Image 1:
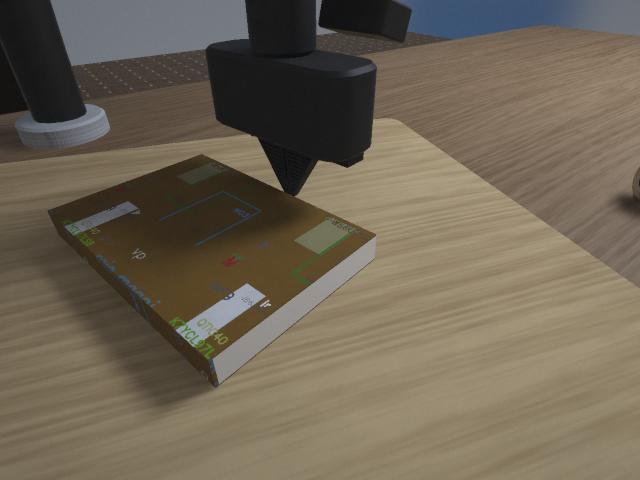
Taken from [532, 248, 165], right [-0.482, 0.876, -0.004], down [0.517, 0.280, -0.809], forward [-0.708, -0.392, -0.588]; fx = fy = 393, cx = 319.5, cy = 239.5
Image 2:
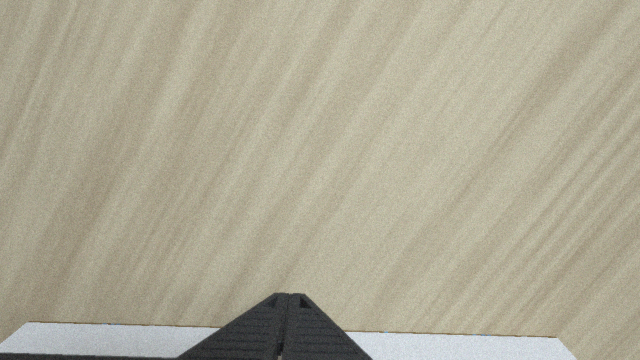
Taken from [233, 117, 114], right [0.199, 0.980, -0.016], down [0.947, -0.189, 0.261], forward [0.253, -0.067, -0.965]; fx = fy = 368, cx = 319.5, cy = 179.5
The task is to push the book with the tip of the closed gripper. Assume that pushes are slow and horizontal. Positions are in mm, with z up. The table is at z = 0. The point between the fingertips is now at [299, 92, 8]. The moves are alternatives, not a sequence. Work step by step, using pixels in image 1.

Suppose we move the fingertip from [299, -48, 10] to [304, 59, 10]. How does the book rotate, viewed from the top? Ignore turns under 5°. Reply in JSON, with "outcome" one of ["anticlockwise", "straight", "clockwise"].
Center of mass: [206, 234]
Path: [165, 157] to [253, 185]
Looking along the push, its line passes 73 mm left of the center of mass.
Pushing on the left turns it clockwise.
Answer: {"outcome": "clockwise"}

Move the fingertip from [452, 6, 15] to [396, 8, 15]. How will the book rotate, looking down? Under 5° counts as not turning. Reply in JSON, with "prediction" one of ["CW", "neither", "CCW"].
Center of mass: [206, 234]
Path: [36, 260] to [116, 216]
Looking along the push, its line passes 66 mm left of the center of mass.
Pushing on the left turns it clockwise.
Answer: {"prediction": "CW"}
